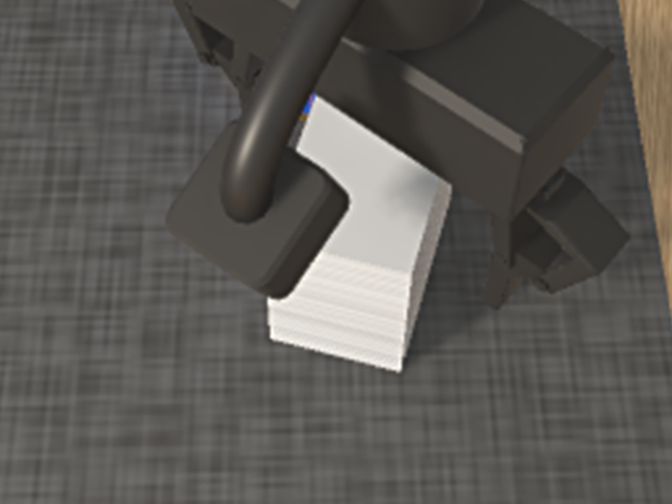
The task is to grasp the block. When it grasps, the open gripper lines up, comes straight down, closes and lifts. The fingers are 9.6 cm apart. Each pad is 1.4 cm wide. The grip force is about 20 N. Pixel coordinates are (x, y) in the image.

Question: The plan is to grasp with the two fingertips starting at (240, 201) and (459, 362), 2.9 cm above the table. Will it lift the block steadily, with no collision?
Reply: Yes.
